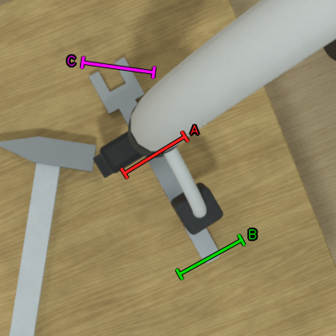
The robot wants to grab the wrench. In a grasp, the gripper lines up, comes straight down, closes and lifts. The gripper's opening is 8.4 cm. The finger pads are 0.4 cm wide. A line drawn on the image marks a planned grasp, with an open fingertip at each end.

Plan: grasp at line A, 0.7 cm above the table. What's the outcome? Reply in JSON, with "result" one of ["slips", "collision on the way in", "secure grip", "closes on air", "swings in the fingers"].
{"result": "secure grip"}
